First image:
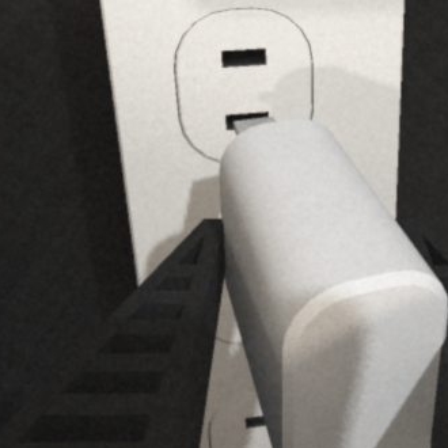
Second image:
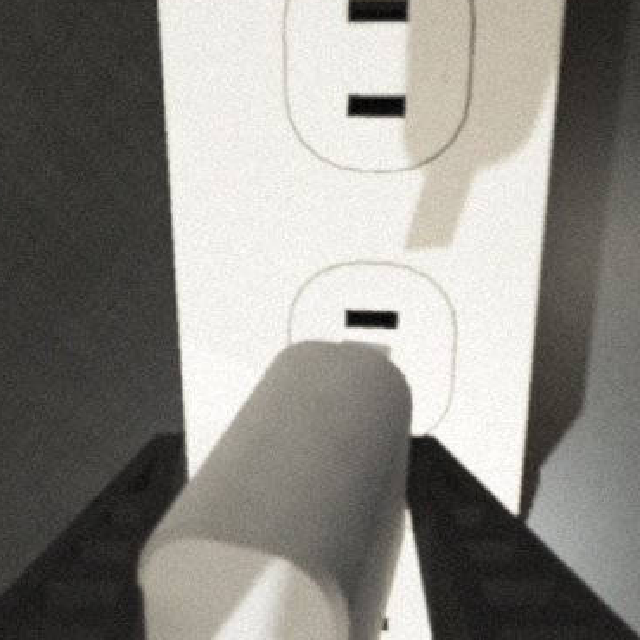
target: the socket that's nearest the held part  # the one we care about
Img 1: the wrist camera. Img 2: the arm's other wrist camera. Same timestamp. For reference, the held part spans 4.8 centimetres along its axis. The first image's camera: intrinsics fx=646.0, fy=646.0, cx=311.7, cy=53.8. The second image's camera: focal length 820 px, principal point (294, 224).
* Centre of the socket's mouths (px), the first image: (245, 90)
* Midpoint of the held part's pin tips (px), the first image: (253, 157)
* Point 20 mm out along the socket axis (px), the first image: (252, 141)
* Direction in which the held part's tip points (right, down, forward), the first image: [-0.31, -0.35, 0.88]
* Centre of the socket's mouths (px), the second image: (370, 357)
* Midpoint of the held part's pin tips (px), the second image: (365, 389)
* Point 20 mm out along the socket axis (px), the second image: (365, 431)
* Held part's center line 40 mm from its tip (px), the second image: (270, 614)
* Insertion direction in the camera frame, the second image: [0.12, -0.33, 0.94]
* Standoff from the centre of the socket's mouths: 17.1 mm
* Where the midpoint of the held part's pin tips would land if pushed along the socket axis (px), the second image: (369, 330)
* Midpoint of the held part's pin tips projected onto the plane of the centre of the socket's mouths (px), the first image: (248, 111)
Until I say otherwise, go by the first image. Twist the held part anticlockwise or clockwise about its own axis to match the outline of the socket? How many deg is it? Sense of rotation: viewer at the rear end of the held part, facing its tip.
Anticlockwise, 1 deg
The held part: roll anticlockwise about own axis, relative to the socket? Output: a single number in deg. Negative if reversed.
-1
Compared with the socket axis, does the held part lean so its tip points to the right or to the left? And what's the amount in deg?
Left, 9 deg
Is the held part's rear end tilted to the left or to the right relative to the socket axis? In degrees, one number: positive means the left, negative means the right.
-9
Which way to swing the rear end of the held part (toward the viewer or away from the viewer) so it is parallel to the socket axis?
Toward
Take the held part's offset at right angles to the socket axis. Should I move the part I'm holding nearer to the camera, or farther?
I should move it nearer.
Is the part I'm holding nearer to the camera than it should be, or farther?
It's farther than it should be.
